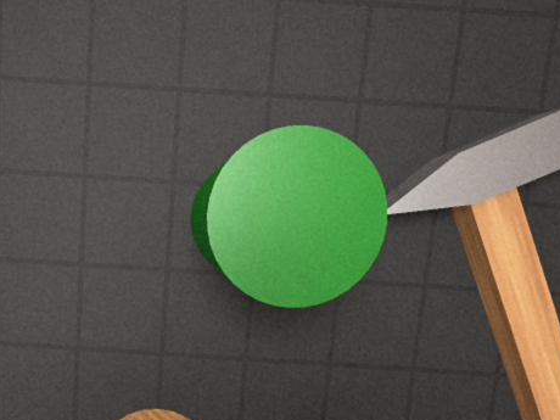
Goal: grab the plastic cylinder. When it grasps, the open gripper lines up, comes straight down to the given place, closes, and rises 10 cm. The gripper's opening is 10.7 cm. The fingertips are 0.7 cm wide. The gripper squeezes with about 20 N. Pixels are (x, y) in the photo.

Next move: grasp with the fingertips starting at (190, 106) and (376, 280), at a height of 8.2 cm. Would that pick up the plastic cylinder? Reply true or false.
true
